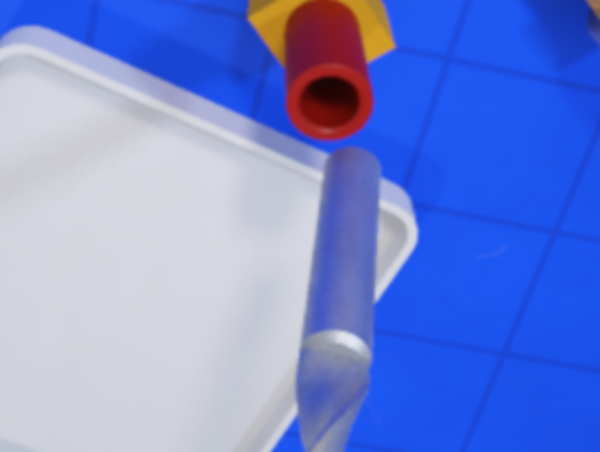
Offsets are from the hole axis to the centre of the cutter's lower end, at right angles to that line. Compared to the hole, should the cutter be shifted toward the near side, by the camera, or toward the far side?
Toward the near side, 8.6 mm.
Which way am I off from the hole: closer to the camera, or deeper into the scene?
Deeper into the scene.
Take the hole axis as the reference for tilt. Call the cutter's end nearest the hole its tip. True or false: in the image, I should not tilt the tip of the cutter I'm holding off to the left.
False
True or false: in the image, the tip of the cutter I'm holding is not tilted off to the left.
True
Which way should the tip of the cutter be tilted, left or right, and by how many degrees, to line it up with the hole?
Left, 8 degrees
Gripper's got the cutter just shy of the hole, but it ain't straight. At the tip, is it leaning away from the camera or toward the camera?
Toward
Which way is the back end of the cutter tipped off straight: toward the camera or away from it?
The back end is tipped away from the camera.
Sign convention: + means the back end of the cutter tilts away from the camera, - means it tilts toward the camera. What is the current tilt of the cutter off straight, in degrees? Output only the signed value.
+3
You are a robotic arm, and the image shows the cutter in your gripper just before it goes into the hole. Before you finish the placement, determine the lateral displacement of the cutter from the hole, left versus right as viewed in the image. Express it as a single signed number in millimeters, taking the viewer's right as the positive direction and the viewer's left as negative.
+3.1 mm
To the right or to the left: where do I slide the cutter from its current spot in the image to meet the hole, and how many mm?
To the left, 3.1 mm
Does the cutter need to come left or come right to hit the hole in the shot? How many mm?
Left, 3.1 mm
